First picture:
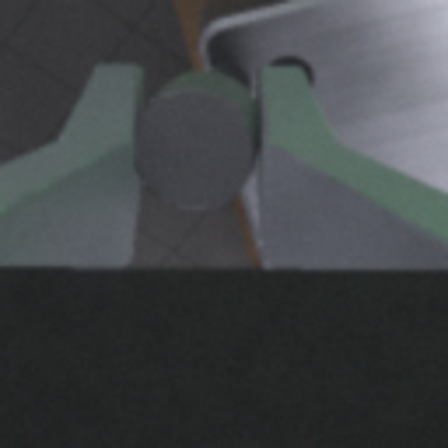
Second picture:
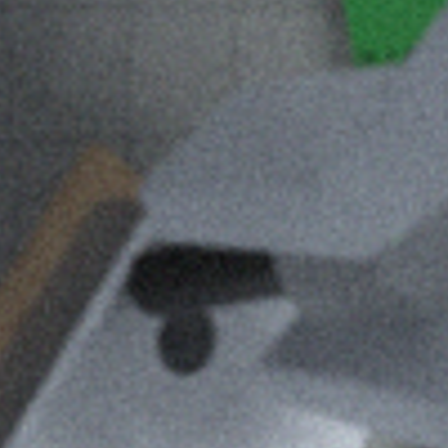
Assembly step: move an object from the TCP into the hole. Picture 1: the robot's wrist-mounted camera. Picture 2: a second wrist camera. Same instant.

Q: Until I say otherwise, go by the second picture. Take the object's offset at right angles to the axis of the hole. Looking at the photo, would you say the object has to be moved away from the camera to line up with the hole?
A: Yes

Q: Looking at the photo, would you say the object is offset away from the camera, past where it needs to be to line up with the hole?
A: No

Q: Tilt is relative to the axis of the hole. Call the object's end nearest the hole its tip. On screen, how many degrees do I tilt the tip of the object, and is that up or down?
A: 14.4°, up

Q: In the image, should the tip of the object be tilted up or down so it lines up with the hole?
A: up

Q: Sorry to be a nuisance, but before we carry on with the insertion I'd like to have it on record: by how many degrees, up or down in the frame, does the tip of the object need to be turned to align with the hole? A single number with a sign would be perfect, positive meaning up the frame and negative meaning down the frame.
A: +14.4°

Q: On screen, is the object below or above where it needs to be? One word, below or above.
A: above
